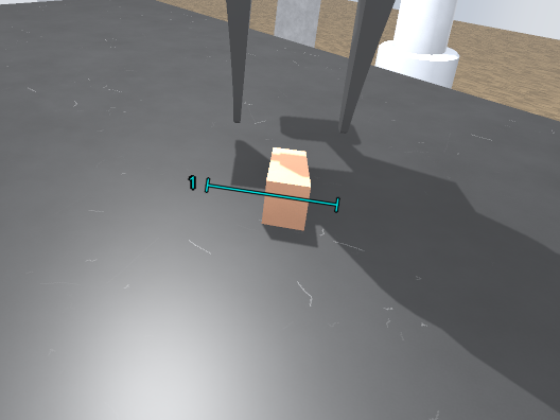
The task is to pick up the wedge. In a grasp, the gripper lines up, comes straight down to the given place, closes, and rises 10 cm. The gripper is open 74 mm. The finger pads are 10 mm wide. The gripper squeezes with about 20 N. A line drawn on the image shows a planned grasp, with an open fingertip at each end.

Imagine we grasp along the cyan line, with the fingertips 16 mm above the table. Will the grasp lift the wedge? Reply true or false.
true
